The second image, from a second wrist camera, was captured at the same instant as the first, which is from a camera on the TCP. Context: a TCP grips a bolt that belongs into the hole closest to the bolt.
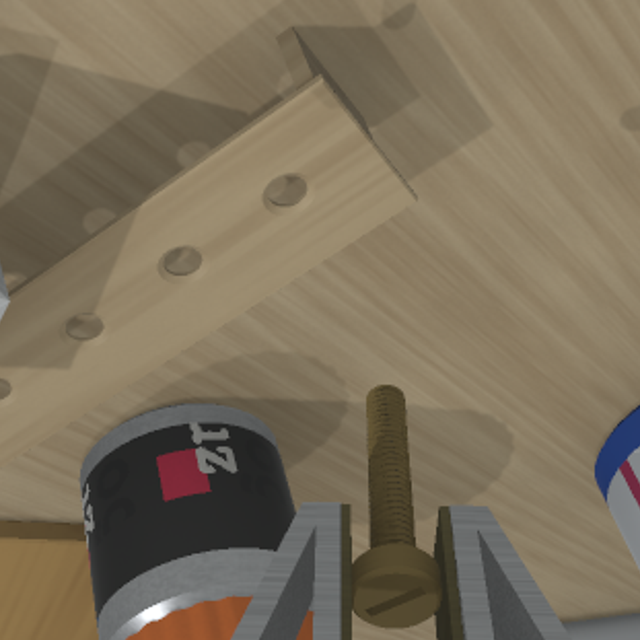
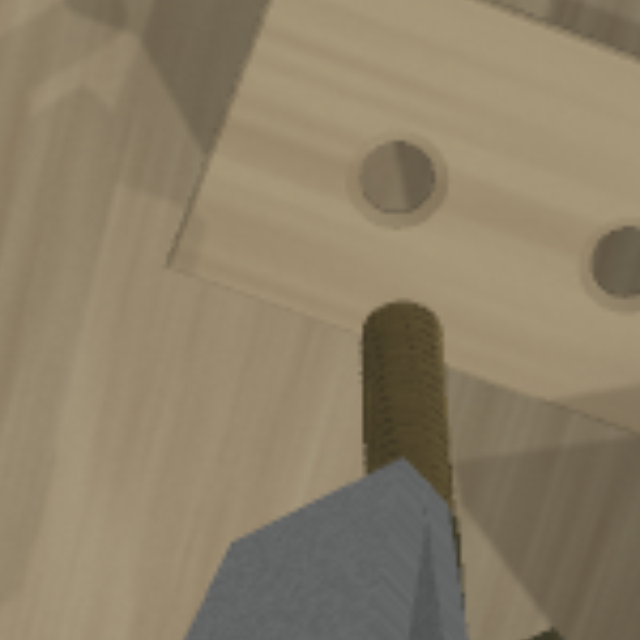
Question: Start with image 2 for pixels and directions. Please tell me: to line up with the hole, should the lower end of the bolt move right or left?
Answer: right
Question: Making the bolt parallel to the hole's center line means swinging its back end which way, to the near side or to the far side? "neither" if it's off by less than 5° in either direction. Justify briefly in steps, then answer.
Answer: If it were straight, the bolt would be seen about 20° from end-on
It's seen about 39° from end-on
Its back end leans 39 - 20 = 19° to the far side, so its tip points to the near side
Answer: near side
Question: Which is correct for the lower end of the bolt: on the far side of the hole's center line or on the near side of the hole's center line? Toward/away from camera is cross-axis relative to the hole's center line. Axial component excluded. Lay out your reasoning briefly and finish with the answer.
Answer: Image 2: tip at [401, 330], hole at [397, 180]
Image 1: tip at [385, 398], hole at [289, 194]
Let g be the gap along the axis, d the offset away from image 2's camera, and s the offset to the right in image 2
s ≈ -1.5 mm
In image 2 it looks 9.0 mm out along the axis: 0.28 g + 0.96 d + 0.01 s = 9.0
In image 1 it looks 27.7 mm out along the axis: 0.66 g - 0.48 d + 0.57 s = 27.7
Solving: g = 41.3 mm, d = -2.7 mm
Answer: near side
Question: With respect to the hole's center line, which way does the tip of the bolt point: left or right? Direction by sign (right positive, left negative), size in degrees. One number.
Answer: 4
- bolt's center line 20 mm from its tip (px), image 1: [391, 513]
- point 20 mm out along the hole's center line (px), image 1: [321, 287]
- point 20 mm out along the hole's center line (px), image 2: [412, 260]
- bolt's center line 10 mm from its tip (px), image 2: [406, 441]
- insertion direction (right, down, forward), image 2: [-0.01, -0.32, 0.95]
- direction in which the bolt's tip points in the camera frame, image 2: [0.01, -0.61, 0.79]
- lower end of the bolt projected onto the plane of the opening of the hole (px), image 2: [373, 150]
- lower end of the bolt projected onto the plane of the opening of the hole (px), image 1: [309, 191]
